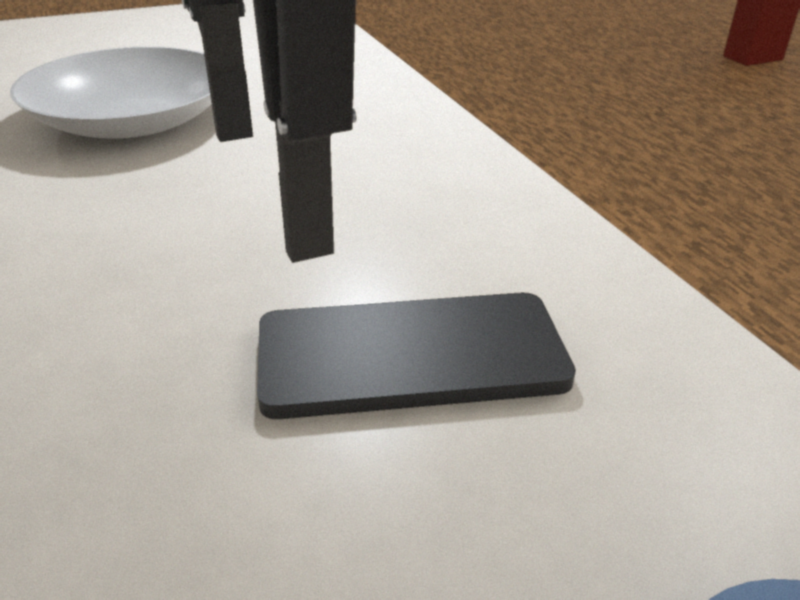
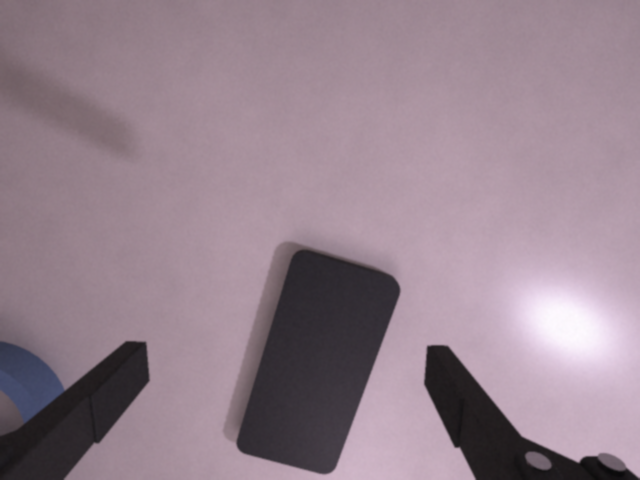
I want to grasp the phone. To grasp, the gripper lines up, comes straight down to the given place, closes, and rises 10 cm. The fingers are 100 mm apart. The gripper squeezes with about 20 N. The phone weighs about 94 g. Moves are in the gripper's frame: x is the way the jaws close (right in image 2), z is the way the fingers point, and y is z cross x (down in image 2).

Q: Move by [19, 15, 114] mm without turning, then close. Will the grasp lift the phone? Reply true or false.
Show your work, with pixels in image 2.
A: Open fingertips: [257, 293] and [403, 295]
Their height above the table: 5 mm
Way in: clear.
The fingers overlap it by 4 mm from their tips.
Width at the pads: 82 mm
Once gripped, the pads press on it about 5° from head-on.
Weight: about 94 g
Center of mass: [314, 367], 58 mm horizontally from the middle of where it's gripped
The pads can hold that.
Answer: true
